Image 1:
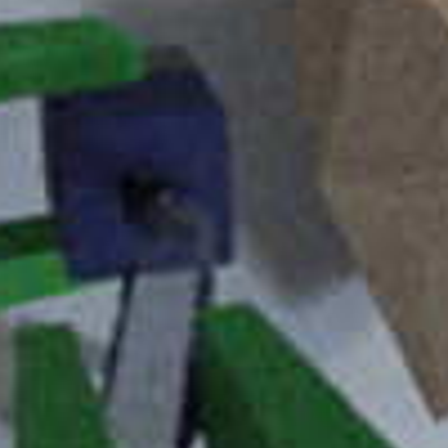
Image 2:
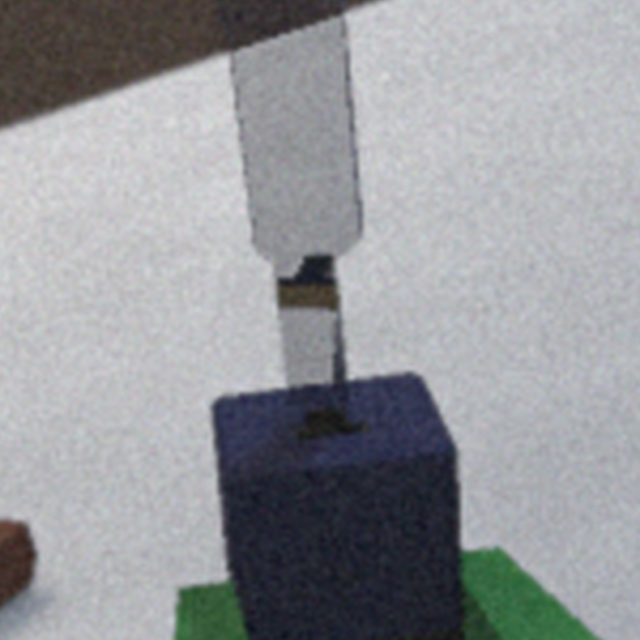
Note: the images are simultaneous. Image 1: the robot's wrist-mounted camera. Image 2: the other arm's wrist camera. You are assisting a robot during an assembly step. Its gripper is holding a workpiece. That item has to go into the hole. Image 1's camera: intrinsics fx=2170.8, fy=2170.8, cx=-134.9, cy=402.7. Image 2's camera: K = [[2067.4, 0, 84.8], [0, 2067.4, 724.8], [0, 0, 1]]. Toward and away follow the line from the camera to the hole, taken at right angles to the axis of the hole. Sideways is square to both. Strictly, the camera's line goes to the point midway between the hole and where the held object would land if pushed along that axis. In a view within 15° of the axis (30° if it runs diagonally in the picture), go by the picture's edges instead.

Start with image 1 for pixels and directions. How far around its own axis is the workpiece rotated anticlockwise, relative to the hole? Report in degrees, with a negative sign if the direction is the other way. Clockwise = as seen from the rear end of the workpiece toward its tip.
-23
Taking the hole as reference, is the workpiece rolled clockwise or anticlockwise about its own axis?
Clockwise
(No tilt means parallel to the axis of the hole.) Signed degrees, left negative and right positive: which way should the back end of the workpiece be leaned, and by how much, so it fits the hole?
+9°
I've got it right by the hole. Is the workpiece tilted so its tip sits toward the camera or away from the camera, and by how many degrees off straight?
Tip away from the camera, 6°
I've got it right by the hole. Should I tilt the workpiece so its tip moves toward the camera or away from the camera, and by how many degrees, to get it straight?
Tip toward the camera, 6°
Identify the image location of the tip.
[179, 198]
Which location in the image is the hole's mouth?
[147, 196]
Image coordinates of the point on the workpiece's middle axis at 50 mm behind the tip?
[149, 392]
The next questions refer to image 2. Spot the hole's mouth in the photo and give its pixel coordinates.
[328, 422]
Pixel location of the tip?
[325, 392]
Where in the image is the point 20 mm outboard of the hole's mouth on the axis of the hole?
[309, 135]
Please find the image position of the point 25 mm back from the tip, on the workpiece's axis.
[289, 56]
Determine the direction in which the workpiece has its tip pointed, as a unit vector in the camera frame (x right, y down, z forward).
[0.17, 0.74, 0.65]
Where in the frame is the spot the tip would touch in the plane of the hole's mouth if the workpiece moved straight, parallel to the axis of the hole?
[326, 406]
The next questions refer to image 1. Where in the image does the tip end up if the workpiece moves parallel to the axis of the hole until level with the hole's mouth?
[178, 194]
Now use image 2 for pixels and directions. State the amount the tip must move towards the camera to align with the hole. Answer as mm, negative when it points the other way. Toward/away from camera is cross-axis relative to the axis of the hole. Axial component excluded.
2.8
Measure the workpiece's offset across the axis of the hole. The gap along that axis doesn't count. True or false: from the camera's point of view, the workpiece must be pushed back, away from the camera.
False
